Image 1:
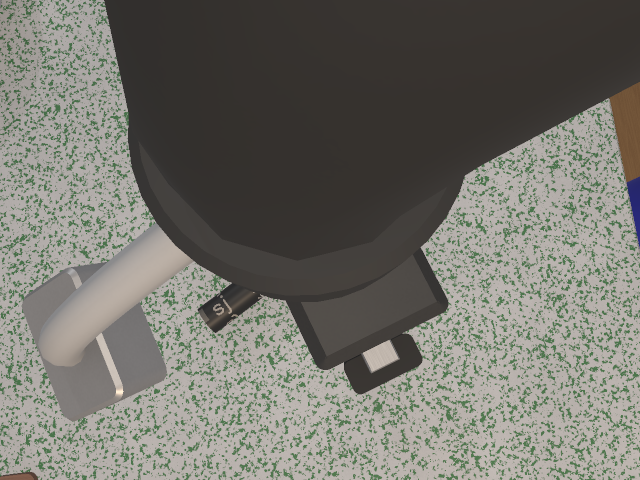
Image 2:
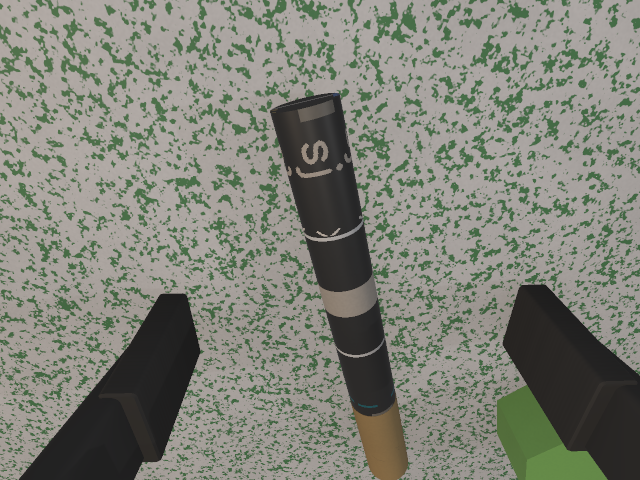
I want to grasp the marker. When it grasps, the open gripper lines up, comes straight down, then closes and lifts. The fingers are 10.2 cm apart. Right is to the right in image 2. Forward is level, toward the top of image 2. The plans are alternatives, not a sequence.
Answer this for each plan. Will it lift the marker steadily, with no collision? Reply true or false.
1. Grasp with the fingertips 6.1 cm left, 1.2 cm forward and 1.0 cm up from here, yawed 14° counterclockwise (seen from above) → false
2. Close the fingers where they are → true
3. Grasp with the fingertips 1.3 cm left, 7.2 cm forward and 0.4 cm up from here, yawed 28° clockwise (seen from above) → false
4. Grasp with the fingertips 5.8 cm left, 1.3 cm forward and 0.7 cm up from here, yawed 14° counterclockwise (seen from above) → false
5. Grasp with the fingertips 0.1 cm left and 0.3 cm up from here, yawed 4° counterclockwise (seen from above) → true
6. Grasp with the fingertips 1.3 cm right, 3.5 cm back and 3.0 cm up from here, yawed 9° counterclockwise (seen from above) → false
